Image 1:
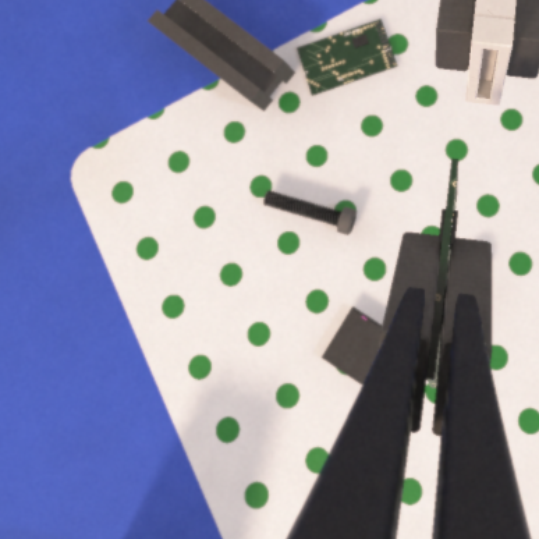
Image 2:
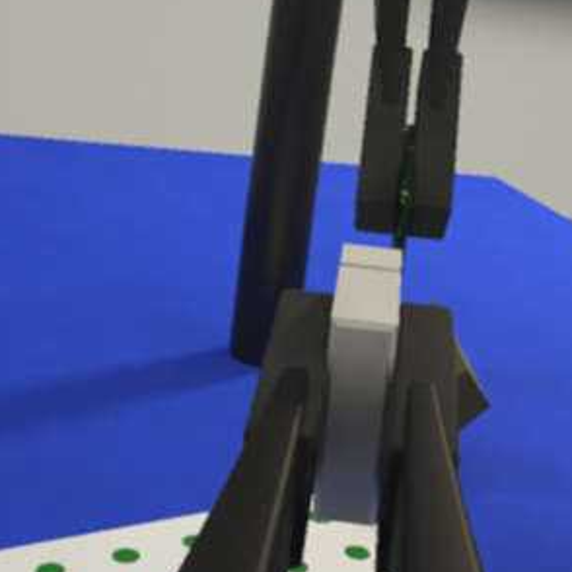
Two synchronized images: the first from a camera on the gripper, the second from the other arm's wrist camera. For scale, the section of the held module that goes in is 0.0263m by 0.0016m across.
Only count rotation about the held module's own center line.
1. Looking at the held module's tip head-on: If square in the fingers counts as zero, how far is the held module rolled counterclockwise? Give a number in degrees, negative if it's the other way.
-2

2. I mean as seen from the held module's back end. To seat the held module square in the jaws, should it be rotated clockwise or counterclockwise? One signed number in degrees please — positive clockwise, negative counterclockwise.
2

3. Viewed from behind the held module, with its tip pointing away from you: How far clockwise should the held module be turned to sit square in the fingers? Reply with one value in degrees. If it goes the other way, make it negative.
2
